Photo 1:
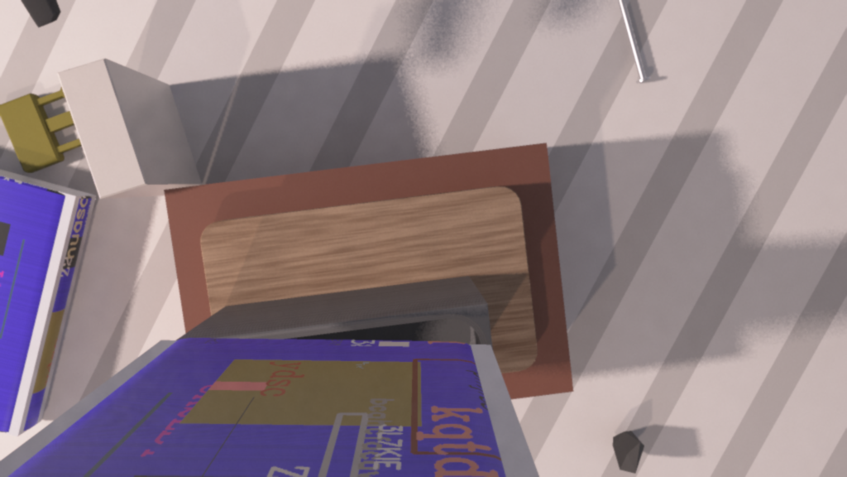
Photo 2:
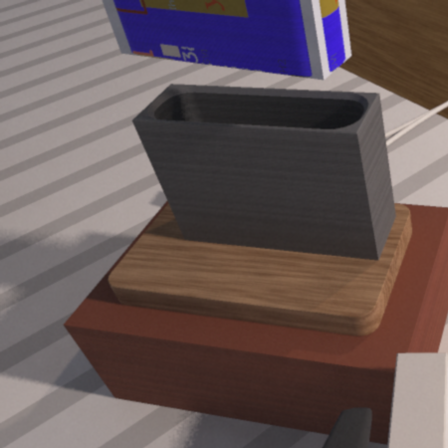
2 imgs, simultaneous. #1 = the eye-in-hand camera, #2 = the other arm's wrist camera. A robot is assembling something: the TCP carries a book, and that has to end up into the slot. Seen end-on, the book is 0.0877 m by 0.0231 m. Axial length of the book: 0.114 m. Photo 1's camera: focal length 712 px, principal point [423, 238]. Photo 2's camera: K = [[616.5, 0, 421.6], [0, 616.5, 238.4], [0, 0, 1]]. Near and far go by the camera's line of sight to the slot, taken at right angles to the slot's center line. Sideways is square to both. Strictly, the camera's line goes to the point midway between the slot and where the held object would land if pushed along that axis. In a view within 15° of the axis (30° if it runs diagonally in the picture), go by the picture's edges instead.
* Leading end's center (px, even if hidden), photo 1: [324, 381]
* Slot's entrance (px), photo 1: [336, 373]
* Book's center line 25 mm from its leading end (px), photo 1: [310, 416]
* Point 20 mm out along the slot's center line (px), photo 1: [328, 393]
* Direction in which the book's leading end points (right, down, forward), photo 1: [-0.01, -0.13, 0.99]
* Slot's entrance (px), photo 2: [255, 106]
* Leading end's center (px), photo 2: [234, 54]
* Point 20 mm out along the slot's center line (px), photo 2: [242, 59]
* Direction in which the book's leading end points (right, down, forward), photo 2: [0.04, 0.77, 0.63]
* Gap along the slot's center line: 24 mm
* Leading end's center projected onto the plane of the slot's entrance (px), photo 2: [251, 111]
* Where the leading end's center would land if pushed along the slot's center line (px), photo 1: [333, 358]

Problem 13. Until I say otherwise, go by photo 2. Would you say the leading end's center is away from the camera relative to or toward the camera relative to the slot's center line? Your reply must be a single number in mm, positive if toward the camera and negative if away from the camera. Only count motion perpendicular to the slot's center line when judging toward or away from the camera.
4

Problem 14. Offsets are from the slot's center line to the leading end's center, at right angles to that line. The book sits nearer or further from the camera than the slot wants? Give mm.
Nearer, 4 mm.

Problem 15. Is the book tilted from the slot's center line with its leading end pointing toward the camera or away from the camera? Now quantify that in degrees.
1.6° toward

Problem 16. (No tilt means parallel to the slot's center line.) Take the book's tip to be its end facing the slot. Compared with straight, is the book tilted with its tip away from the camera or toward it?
It's tilted with its tip toward the camera.

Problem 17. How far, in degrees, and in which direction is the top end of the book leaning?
2.5° to the right

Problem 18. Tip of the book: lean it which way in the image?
Right

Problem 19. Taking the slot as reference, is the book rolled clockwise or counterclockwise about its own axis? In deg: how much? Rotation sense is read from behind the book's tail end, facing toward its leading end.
7.9° clockwise

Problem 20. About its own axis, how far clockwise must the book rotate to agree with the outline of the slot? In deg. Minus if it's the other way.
-7.9
